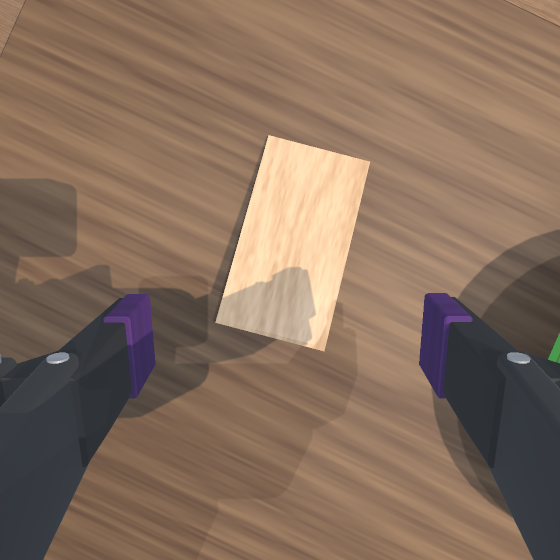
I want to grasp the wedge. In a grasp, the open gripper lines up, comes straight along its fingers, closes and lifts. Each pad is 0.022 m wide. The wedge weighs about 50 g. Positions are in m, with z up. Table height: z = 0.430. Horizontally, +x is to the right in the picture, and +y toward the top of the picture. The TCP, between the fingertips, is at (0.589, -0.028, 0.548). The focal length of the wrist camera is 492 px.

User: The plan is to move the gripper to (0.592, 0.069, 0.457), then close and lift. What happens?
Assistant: The fingers miss it, and close on air.

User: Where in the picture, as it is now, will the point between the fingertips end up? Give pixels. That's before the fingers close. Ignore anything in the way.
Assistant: (293, 113)

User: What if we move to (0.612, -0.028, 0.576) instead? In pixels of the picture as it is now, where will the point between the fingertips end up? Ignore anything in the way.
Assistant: (374, 344)

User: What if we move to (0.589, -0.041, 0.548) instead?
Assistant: (286, 370)

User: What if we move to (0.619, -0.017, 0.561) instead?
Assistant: (391, 299)

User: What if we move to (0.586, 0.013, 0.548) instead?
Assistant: (277, 201)

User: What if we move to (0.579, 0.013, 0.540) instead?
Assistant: (258, 204)

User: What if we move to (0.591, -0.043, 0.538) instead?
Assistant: (292, 370)

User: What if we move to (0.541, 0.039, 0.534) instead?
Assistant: (150, 133)

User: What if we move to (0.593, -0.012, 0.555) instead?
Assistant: (300, 282)
